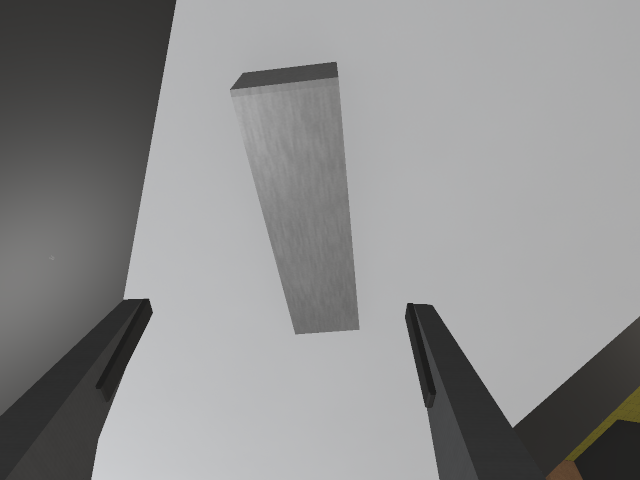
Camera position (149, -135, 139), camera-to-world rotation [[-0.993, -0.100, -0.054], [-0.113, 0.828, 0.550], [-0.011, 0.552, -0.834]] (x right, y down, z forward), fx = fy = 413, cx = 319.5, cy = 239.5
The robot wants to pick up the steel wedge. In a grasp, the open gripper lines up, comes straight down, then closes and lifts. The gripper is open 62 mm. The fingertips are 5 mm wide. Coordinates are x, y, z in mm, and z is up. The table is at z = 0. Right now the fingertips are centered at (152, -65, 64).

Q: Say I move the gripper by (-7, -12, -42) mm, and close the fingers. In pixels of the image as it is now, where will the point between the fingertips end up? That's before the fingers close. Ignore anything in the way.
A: (315, 189)

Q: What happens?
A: The fingers miss it, and close on air.

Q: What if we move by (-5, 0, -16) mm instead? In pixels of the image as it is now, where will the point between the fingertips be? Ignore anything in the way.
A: (300, 269)

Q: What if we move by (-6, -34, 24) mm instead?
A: (318, 254)

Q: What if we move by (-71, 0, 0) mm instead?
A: (559, 333)

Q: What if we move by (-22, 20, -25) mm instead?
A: (351, 305)
